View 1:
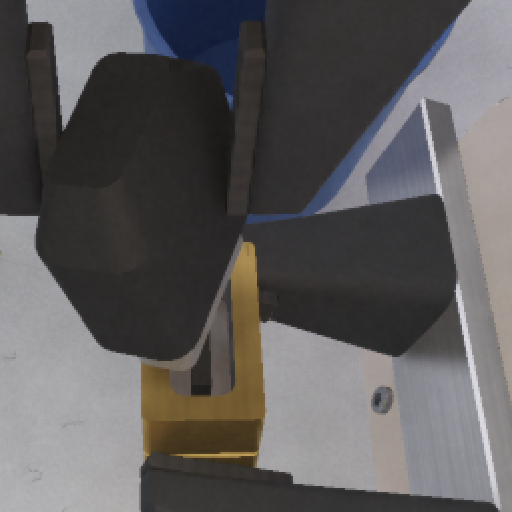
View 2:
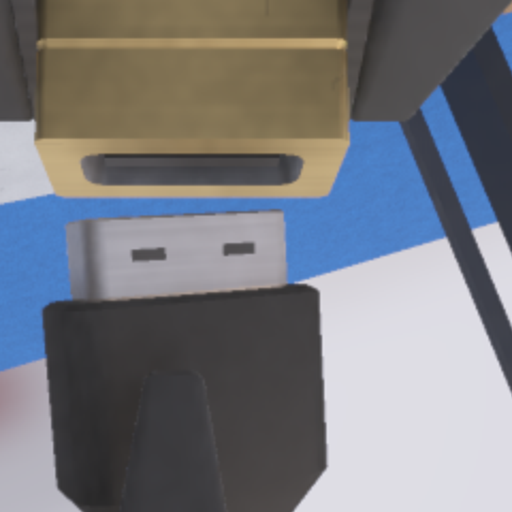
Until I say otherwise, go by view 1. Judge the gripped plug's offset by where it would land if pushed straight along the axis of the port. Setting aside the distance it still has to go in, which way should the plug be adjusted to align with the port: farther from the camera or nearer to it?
Nearer
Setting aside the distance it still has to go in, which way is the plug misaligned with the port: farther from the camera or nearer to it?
Farther
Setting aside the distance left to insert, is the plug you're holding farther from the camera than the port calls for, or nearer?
Farther
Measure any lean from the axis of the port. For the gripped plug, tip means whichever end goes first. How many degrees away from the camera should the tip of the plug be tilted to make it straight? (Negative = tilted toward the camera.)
-5°
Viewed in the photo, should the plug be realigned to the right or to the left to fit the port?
Right
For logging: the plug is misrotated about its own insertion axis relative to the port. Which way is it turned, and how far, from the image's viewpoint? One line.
clockwise 22 degrees
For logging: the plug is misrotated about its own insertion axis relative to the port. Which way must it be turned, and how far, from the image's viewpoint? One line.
counterclockwise 22 degrees
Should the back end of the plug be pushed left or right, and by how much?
Right, 15°
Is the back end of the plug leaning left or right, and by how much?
Left, 15°
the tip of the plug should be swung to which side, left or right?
left
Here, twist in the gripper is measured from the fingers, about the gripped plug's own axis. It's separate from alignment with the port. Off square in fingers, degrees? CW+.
+22°
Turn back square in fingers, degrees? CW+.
-22°
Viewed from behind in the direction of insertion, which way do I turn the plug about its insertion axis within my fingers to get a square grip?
Anticlockwise
